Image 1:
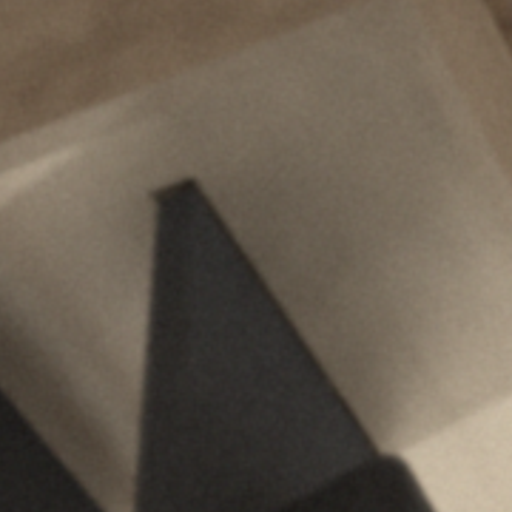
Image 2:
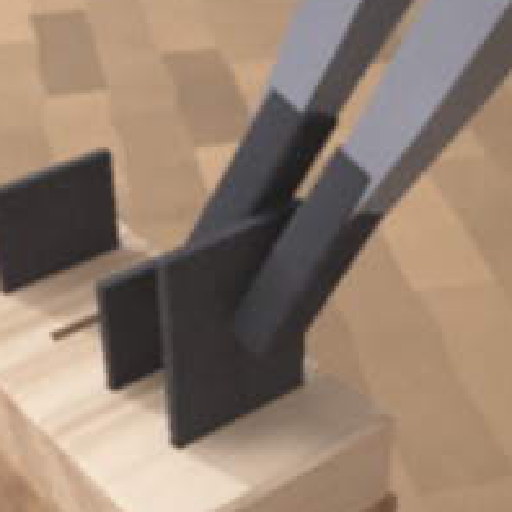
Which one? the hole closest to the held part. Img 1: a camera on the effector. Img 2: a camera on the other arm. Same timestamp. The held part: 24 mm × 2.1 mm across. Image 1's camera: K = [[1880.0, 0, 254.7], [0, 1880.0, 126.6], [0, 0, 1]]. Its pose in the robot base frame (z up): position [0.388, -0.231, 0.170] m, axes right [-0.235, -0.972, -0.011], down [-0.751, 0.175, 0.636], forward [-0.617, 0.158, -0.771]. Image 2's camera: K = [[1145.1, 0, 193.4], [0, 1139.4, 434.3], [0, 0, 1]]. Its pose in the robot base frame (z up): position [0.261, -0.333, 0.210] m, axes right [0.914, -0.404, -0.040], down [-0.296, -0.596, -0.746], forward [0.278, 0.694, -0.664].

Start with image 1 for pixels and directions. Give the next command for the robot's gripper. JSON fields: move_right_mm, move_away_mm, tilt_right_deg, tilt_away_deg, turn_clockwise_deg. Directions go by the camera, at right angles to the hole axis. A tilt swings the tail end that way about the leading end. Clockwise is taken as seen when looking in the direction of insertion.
{"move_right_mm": -0.1, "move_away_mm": -0.1, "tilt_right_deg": 0, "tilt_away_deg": 0, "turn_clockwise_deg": 0}
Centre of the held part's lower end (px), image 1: x=277, y=339
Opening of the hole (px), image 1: x=275, y=336
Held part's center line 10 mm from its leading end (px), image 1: x=276, y=482
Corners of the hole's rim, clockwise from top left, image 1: x=147, y=192, x=193, y=175, x=387, y=462, x=346, y=475
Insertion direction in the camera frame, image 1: [0.01, -0.64, 0.77]
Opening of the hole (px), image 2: x=238, y=411
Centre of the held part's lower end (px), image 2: x=238, y=411
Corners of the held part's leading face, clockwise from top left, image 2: x=169, y=441, x=294, y=376, x=303, y=383, x=177, y=448
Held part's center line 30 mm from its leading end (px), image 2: x=235, y=241
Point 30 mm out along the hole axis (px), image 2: x=235, y=241
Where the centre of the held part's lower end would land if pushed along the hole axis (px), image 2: x=238, y=412
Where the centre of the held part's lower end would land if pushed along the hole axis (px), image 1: x=277, y=337
